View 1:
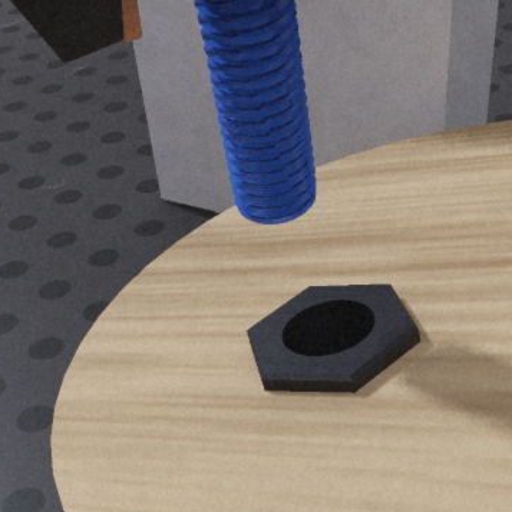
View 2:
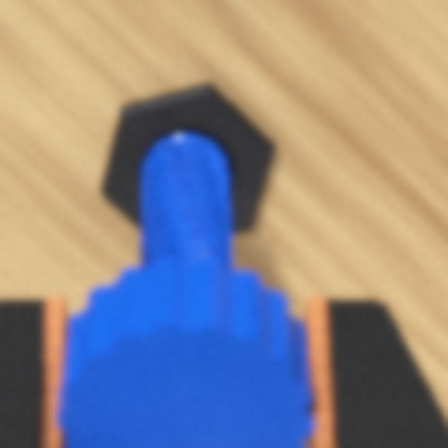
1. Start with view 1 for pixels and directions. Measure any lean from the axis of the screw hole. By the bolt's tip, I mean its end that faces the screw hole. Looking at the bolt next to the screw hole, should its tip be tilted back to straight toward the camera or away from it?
Its tip should be tilted back toward the camera.

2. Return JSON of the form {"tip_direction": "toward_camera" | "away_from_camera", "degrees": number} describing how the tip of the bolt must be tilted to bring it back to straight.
{"tip_direction": "toward_camera", "degrees": 13}

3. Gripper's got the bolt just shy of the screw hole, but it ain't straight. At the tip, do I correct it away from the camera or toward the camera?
Toward

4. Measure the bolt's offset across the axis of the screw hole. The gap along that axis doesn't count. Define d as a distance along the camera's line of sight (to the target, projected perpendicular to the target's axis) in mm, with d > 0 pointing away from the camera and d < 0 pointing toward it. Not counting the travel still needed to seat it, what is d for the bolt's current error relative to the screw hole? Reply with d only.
4.5

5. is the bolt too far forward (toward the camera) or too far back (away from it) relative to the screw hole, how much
too far back, 4.5 mm

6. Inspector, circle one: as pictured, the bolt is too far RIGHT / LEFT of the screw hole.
Left

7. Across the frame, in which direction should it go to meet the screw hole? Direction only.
right

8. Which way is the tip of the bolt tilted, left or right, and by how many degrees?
Left, 5 degrees
